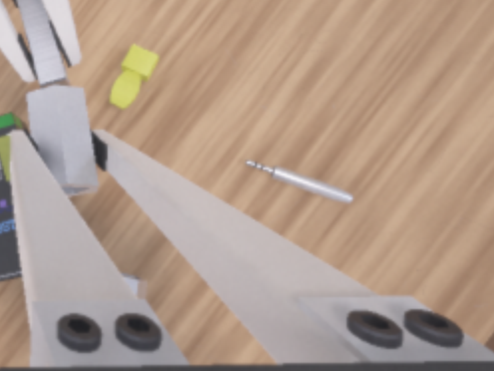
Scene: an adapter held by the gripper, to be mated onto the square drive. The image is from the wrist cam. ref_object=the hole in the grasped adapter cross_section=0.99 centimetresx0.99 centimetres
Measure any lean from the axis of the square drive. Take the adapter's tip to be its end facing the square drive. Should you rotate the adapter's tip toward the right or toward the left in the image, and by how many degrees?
Toward the left, 7.6°
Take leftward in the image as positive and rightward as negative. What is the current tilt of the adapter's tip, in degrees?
-7.6°
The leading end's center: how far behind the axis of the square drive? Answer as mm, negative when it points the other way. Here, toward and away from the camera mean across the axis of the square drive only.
-8
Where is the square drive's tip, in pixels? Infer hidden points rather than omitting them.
(55, 87)
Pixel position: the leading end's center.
(54, 95)
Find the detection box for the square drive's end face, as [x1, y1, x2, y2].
[41, 79, 69, 94]
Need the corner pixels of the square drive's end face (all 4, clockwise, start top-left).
(41, 86), (65, 79), (69, 87), (46, 94)
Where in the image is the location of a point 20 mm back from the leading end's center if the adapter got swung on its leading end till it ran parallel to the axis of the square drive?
(71, 155)
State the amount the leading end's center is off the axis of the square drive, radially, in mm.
8 mm
